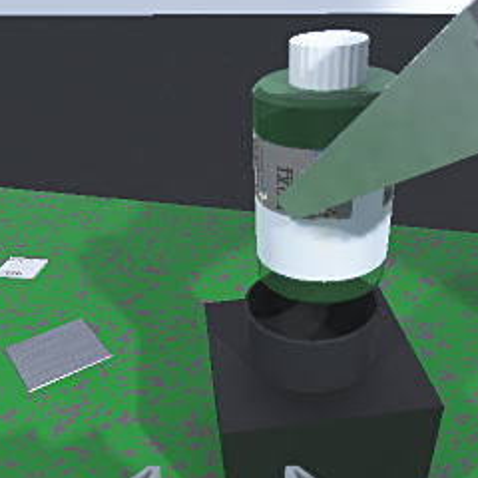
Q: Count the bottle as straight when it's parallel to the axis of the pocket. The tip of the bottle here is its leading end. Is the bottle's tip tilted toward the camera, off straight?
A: Yes.

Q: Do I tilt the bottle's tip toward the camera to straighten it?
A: No.

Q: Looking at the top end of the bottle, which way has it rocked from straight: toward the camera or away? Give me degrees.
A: Away from the camera, 2.6°

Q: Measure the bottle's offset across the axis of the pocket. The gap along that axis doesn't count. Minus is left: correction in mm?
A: -3 mm

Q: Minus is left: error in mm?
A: 3 mm
